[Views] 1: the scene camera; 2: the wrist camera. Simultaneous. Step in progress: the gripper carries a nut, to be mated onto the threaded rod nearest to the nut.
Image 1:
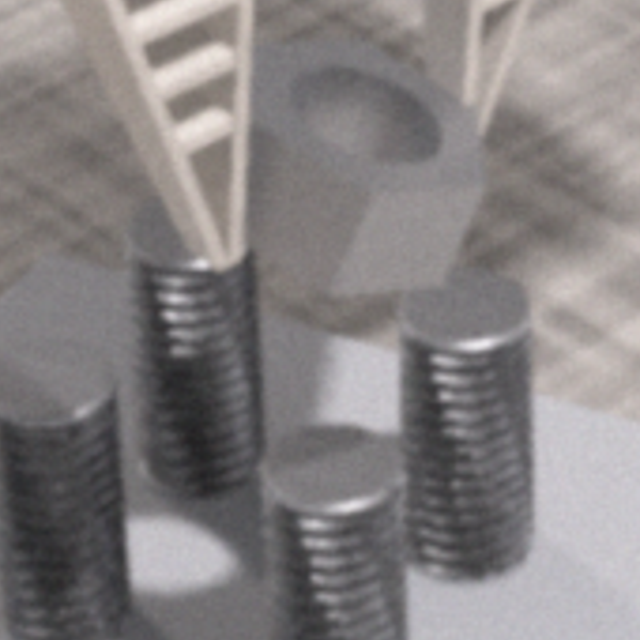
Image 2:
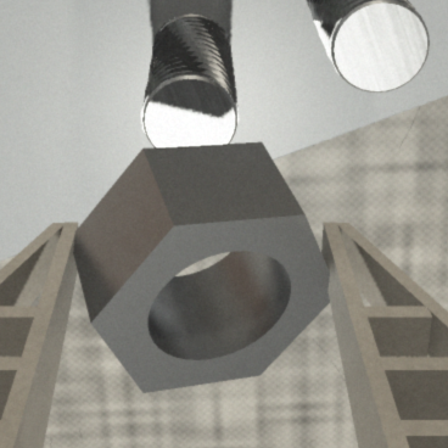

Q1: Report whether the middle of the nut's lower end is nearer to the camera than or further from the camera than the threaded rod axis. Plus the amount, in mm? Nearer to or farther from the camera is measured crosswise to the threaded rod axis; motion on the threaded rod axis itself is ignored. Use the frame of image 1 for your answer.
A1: 0.0 mm
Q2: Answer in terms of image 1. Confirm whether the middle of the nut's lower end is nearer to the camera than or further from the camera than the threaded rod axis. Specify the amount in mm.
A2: 0.0 mm
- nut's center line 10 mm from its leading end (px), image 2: (211, 284)
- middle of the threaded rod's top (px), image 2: (190, 120)
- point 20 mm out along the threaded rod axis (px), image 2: (188, 178)
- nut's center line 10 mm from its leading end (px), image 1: (355, 142)
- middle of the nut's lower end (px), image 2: (187, 226)
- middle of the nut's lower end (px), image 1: (323, 217)
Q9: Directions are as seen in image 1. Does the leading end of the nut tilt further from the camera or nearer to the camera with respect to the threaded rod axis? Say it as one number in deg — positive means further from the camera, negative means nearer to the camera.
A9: -1
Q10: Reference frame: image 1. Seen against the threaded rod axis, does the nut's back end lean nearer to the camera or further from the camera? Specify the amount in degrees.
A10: further, 1°
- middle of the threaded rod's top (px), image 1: (332, 463)
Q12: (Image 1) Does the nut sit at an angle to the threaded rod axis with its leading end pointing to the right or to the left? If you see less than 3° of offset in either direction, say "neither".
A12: left
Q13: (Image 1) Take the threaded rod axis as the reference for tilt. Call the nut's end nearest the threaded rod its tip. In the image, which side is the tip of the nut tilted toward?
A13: Left
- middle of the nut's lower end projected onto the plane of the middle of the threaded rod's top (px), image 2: (190, 120)
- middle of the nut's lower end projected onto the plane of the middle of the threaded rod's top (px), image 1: (332, 463)
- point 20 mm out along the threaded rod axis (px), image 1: (327, 316)
